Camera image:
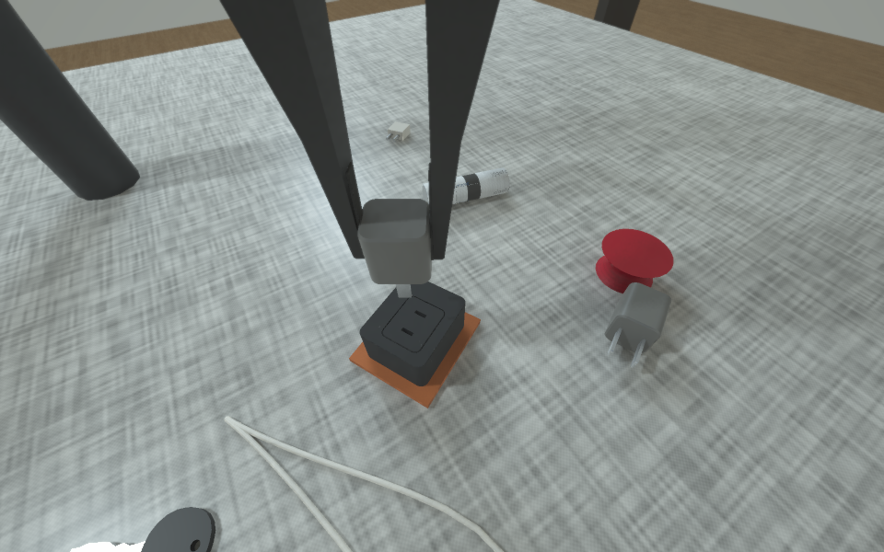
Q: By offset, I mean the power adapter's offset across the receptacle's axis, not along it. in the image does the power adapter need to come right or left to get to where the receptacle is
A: right

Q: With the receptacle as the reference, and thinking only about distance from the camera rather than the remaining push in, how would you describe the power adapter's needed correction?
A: Closer to the camera

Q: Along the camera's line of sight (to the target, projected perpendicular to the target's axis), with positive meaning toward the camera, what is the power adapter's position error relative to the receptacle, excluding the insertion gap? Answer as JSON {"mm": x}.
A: {"mm": -6}

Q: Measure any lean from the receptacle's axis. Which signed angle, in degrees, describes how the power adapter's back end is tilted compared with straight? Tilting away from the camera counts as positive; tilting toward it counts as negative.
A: -3°

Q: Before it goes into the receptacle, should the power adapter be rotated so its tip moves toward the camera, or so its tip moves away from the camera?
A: It should be rotated so its tip moves toward the camera.

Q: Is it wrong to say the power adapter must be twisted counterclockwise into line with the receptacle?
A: Yes

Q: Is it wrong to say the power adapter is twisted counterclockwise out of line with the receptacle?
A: No
